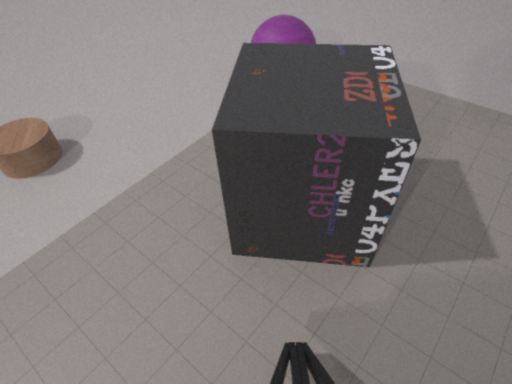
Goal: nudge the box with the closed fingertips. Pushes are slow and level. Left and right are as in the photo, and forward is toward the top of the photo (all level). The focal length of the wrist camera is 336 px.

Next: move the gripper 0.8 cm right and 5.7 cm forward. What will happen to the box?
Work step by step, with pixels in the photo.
The push goes from (295, 347) to (302, 228).
In the photo, it goes mostly up.
The center of mass is at (306, 156). Projected to the push's height, it's at (303, 192).
The push's line passes through the center of mass.
Pushing up, through the center of mass, slides it with almost no turn.
Answer: It slides along with almost no turn.

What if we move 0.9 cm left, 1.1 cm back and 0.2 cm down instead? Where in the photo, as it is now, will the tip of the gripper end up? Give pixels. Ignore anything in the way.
(272, 381)

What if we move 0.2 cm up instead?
(295, 345)

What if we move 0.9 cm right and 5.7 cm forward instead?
(303, 226)
